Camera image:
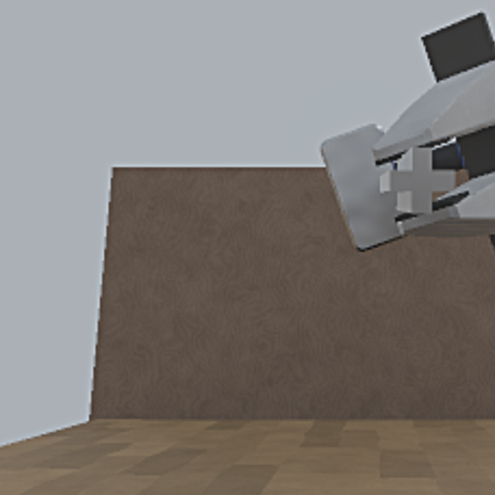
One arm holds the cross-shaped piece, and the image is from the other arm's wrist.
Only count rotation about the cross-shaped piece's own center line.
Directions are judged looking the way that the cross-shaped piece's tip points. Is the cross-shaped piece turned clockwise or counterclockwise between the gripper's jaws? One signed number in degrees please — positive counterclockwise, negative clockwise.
19.2
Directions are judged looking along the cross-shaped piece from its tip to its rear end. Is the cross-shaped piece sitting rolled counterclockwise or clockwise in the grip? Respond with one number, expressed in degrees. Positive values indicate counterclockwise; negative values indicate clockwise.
-19.2
